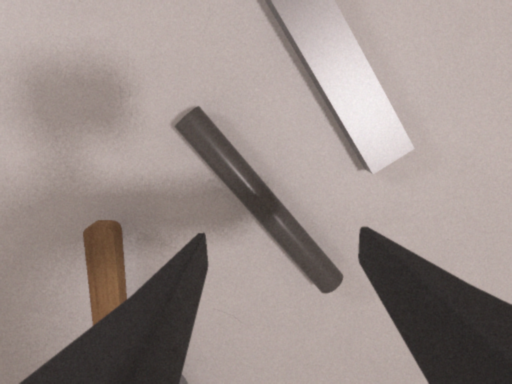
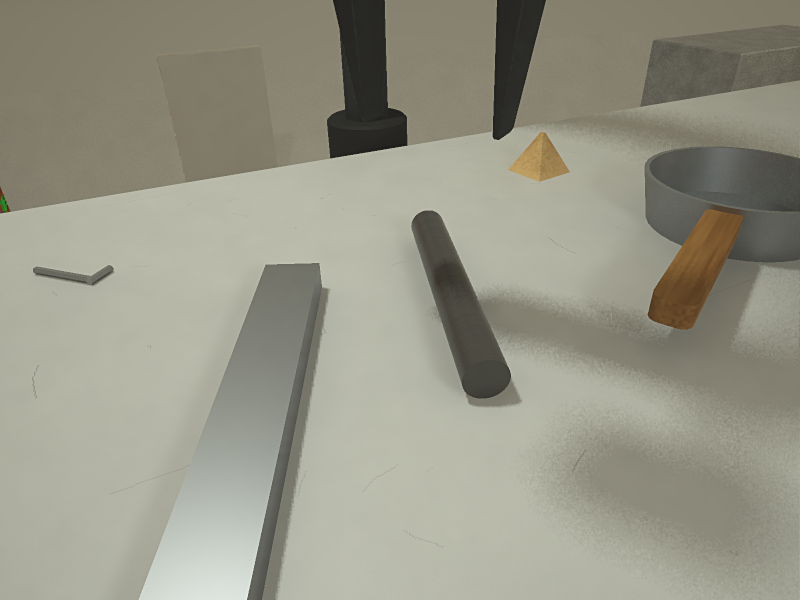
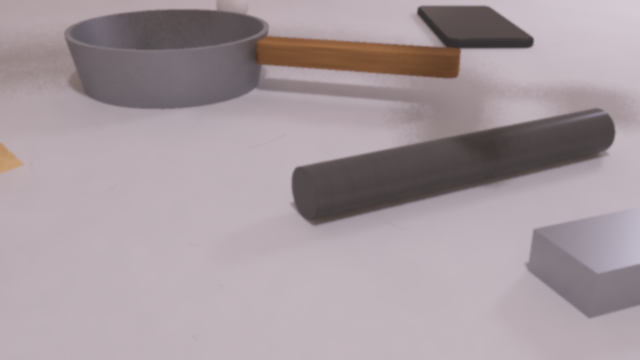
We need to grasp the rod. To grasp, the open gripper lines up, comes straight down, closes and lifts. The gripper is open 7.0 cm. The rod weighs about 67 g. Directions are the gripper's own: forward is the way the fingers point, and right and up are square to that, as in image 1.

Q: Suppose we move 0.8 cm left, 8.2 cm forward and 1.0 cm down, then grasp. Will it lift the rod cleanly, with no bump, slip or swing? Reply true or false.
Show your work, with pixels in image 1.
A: Open fingertips: (214, 212) and (310, 208)
Their height above the table: 2.6 cm
Way in: clear.
Between the pads: nothing. They close 0.2 cm short of it.
Answer: false
